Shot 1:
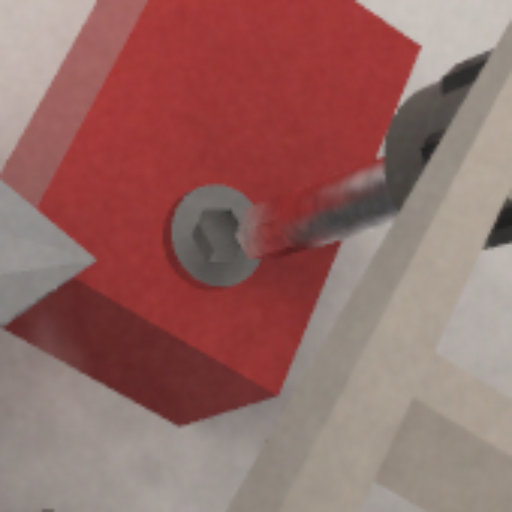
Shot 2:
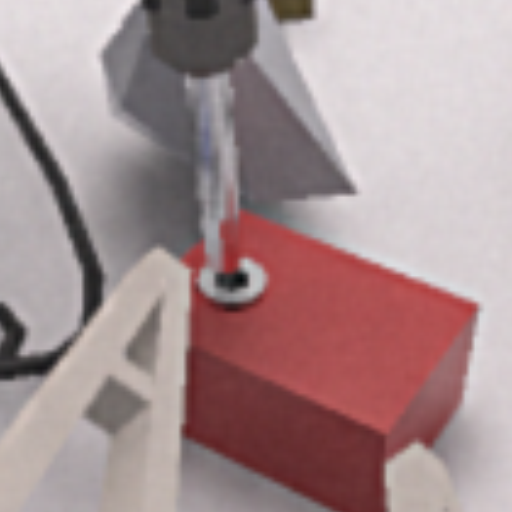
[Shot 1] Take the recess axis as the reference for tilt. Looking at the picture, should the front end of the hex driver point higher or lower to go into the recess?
lower

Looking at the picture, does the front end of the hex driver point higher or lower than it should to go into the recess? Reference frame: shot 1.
higher

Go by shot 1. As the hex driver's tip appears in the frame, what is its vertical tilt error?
Tip tilted up

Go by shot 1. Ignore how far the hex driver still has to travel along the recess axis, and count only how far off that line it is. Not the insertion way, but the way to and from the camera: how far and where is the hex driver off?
1.4 mm too far from the camera

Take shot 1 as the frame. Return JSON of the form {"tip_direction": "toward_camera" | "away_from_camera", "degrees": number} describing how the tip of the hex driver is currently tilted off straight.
{"tip_direction": "away_from_camera", "degrees": 4}

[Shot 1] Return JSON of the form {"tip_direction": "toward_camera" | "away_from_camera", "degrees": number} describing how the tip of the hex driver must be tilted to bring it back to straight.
{"tip_direction": "toward_camera", "degrees": 4}

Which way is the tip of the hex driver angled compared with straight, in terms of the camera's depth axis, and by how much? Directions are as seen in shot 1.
Away from the camera, 4°

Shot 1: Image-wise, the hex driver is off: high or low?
Low

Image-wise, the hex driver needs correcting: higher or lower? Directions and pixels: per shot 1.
Higher
